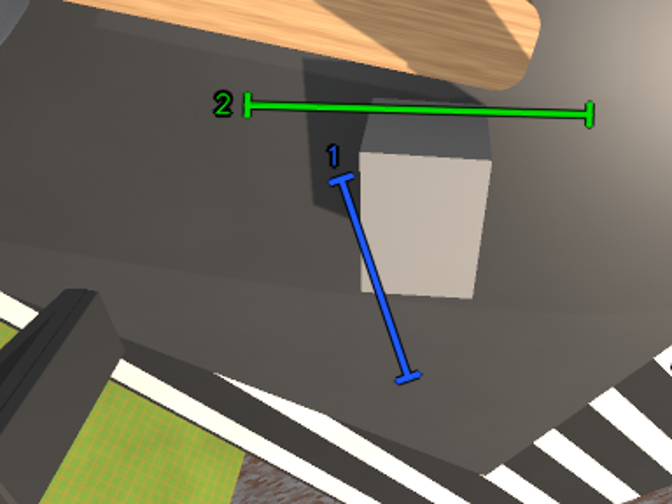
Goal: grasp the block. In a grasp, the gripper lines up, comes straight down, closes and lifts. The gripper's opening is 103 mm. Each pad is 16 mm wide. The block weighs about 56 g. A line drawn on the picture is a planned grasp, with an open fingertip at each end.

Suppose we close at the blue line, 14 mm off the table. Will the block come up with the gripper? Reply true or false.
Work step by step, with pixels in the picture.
Open fingertips: (341, 179) and (408, 377)
Way in: clear.
The fingers overlap it by 17 mm from their tips.
They only catch its edge, so the first finger pushes it aside.
Answer: false
